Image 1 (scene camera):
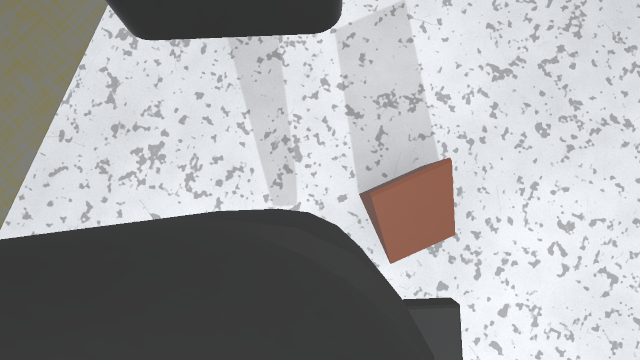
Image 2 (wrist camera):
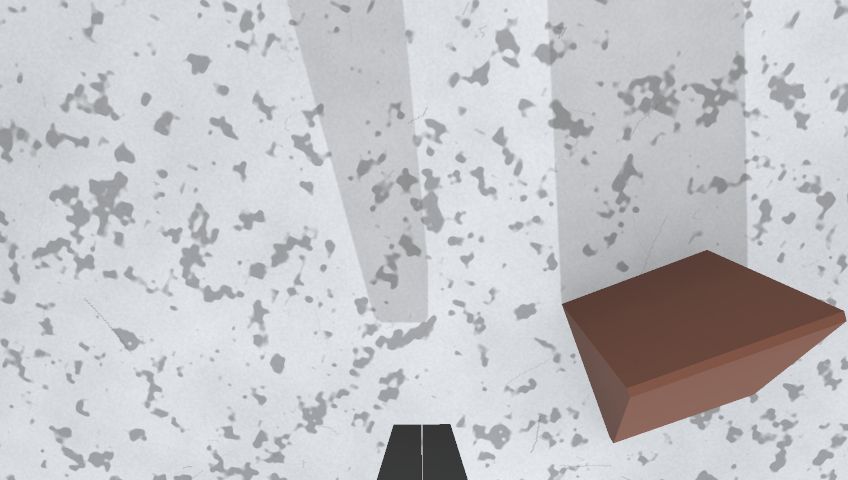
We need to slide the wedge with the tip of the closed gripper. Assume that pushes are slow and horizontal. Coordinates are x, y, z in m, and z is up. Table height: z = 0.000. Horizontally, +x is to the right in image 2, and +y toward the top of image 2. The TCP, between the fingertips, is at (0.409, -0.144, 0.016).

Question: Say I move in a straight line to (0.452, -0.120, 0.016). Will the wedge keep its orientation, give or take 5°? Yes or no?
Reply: No

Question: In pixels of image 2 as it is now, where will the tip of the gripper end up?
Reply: (606, 350)
